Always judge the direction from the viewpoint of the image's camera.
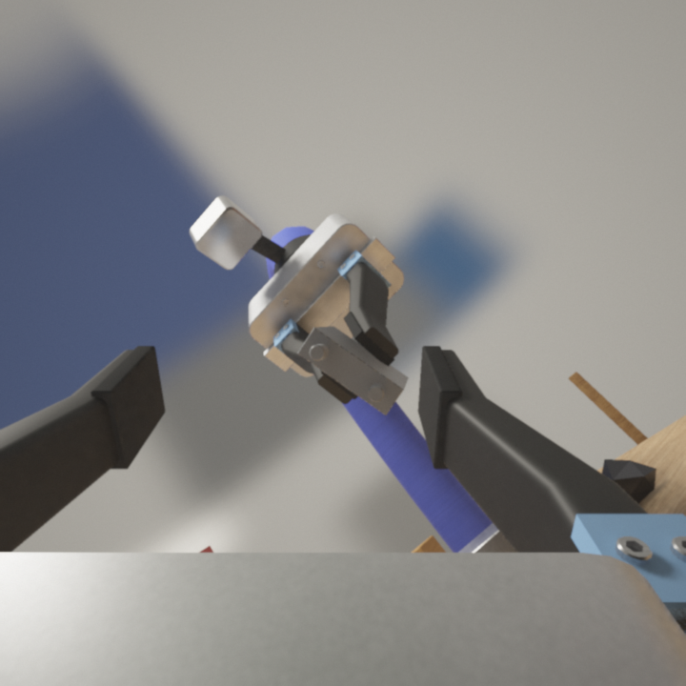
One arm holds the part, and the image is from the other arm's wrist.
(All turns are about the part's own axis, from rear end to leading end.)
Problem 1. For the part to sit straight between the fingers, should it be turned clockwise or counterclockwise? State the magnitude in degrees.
11 degrees clockwise
